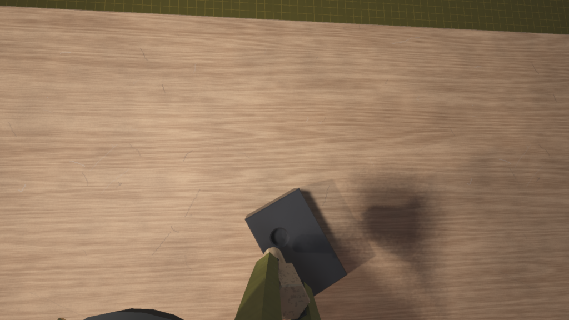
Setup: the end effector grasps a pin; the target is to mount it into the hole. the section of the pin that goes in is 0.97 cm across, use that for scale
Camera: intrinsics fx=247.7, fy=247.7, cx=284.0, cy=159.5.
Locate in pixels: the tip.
(272, 256)

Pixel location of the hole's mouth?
(279, 237)

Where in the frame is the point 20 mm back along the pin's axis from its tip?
(281, 278)

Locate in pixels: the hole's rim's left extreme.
(271, 237)

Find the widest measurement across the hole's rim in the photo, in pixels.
17

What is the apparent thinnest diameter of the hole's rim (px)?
17

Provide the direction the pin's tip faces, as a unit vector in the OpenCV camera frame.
[-0.23, -0.13, 0.96]

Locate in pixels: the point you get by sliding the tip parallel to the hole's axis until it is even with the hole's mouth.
(271, 249)

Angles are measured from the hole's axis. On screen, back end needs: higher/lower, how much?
Higher, 14°

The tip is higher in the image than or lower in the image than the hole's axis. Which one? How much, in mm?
7 mm lower

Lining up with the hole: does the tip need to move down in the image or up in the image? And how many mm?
7 mm up

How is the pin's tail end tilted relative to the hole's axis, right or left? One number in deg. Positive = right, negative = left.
+8

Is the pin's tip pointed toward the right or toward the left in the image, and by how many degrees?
Toward the left, 8°

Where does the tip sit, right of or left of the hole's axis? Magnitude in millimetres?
5 mm left

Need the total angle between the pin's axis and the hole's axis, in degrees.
17
